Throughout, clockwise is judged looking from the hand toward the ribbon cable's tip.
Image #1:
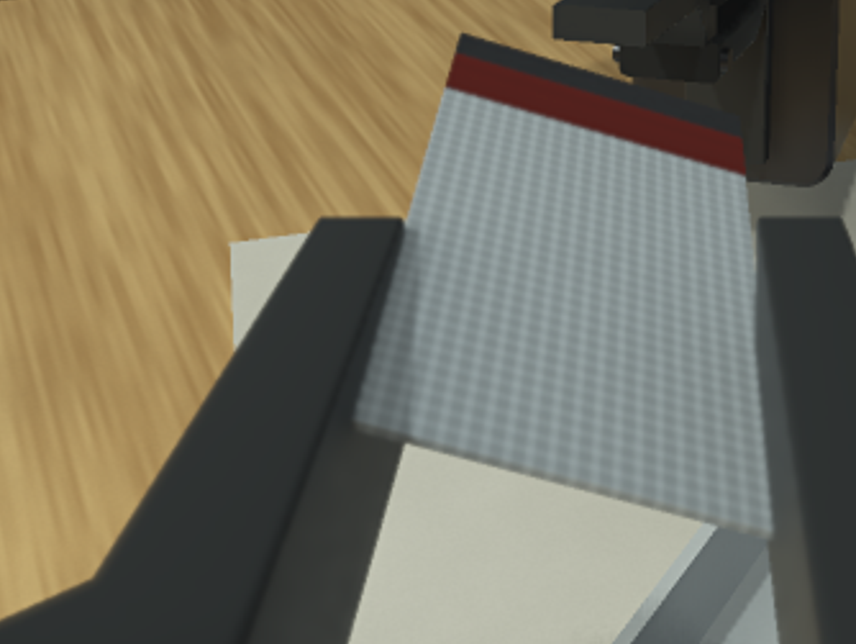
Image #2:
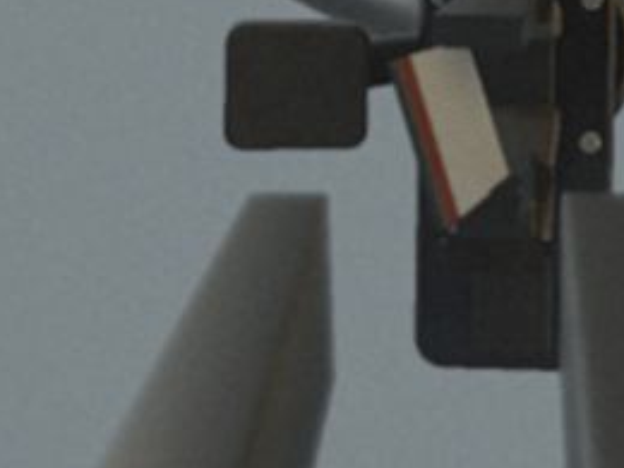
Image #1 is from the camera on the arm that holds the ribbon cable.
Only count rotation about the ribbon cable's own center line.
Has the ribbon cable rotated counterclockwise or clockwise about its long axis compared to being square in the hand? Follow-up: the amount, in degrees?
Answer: clockwise, 18.6°
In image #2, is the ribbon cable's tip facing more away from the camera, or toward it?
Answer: toward
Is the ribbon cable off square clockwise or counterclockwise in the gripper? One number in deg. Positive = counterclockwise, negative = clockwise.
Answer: -18.6
